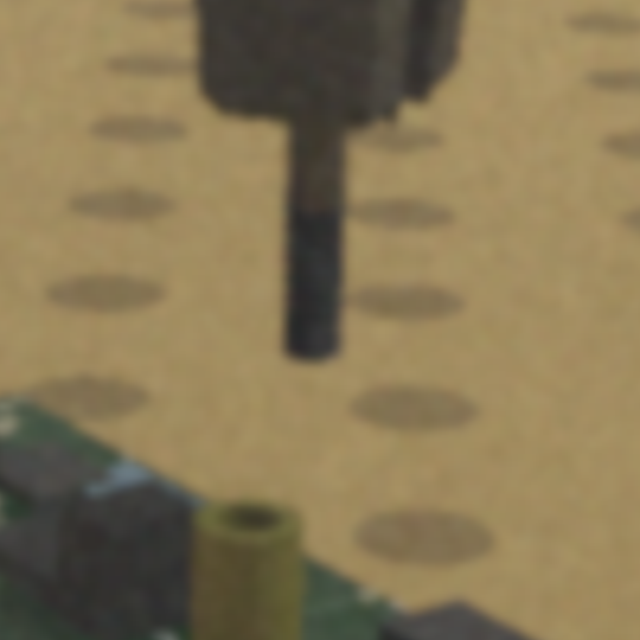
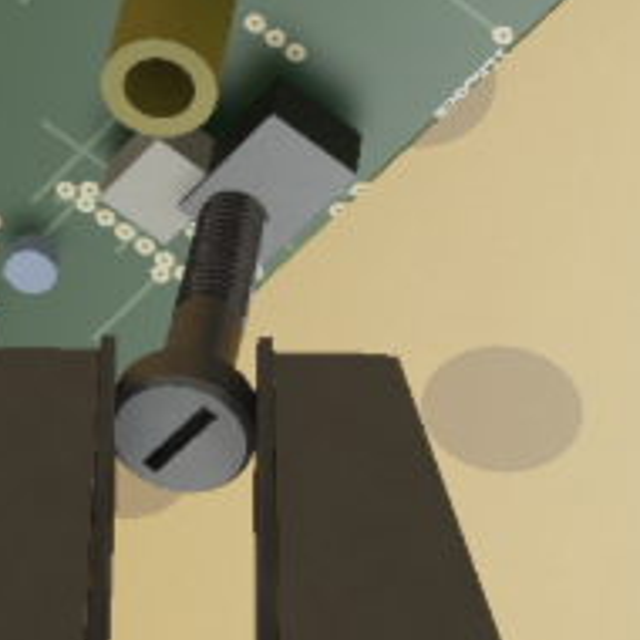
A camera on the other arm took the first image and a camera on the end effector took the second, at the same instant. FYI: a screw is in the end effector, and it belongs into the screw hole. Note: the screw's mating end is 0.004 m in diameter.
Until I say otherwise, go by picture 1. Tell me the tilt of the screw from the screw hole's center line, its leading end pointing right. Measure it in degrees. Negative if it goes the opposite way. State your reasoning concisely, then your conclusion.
Leading end at (311, 353)
10 mm back along its center line: (315, 197)
If it were straight, that would be at (316, 196)
The difference has a component of 1.5 px left
At about 16.73 px/mm, that's 1.5 / 16.73 = 0.1 mm
Its rear end leans asin(0.1 / 10) = 1° that way, so its leading end points right
Final answer: 1

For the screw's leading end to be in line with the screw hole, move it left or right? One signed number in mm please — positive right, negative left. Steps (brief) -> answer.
Leading end at (311, 353), screw hole at (249, 518)
Gap along the axis ≈ 9.0 mm
Pushed straight in, it lands at (307, 491)
Its miss has a component of 56.7 px right
Scale that way ≈ 16.39 px/mm
Offset = 56.7 / 16.39 = 3.5 mm
Final answer: -3.5

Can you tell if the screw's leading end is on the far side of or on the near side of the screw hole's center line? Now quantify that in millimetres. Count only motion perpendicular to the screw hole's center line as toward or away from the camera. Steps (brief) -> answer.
Picture 1: leading end at (311, 353), screw hole at (249, 518)
Picture 2: leading end at (234, 217), screw hole at (159, 88)
Let g be the gap along the axis, d the offset away from picture 1's camera, and s the offset to the right in picture 1
s ≈ 3.5 mm
In picture 1 it looks 10.1 mm out along the axis: 0.92 g + 0.38 d = 10.1
In picture 2 it looks 5.7 mm across the axis (right is positive): 0.9 d + 0.44 s = 5.7
Solving: g = 9.1 mm, d = 4.6 mm
Final answer: Far side, 4.6 mm
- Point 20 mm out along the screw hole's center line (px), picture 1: (258, 201)
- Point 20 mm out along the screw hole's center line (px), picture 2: (109, 299)
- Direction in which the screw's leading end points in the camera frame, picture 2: [0.17, -0.51, 0.84]
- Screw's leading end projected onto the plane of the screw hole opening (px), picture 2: (252, 125)

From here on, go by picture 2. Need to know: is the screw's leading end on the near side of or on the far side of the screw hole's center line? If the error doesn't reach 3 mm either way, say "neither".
neither
